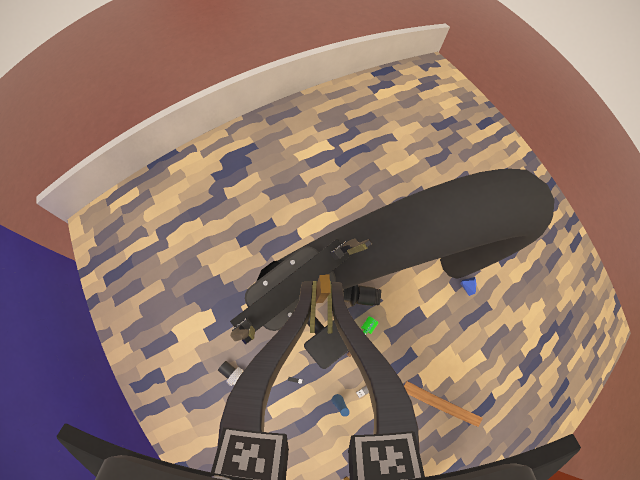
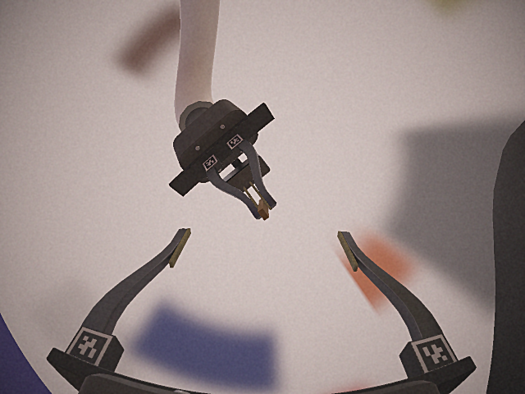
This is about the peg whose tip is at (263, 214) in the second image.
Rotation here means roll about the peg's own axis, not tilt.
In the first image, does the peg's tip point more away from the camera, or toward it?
away

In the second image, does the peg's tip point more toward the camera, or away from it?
toward
